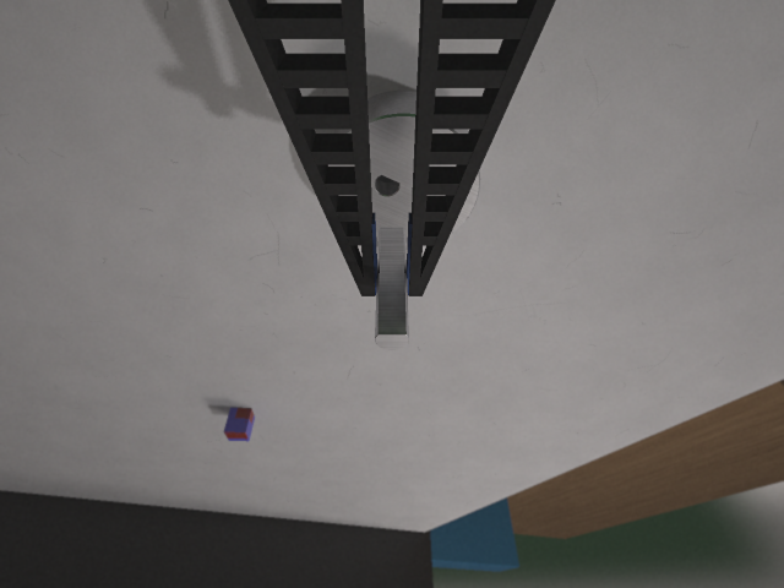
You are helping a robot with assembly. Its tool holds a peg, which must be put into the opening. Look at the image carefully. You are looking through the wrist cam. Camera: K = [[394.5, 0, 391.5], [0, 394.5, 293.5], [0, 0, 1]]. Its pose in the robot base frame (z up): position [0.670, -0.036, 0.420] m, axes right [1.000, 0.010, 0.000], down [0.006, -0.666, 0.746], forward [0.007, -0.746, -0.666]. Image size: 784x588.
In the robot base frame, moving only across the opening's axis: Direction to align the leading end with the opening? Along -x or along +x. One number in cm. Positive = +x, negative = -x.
-0.19
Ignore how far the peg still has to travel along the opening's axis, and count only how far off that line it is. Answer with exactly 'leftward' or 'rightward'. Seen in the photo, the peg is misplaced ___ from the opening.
rightward
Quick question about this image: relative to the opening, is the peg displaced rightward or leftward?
It's displaced rightward.
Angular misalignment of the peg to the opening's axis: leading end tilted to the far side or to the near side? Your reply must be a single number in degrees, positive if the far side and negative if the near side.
1
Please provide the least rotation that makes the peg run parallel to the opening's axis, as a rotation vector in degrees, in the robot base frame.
[1, 0, 0]
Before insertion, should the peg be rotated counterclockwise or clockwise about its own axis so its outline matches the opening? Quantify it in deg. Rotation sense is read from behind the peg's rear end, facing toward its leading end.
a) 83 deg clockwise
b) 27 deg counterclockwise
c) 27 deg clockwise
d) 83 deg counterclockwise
c
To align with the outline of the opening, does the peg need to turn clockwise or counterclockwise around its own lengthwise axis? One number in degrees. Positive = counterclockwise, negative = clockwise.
-27
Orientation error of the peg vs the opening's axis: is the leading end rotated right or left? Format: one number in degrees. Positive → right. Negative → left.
0
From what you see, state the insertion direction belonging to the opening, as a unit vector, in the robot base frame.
[0.00, 0.00, -1.00]
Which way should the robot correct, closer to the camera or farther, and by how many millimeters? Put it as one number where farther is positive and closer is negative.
+4.4 mm
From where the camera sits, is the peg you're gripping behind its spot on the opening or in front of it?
In front
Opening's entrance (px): [387, 185]
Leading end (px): [391, 232]
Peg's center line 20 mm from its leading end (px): [391, 275]
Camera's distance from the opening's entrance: 16.2 cm
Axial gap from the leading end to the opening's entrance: 3.46 cm
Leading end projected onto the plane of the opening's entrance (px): [391, 175]
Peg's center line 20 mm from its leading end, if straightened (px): [391, 276]
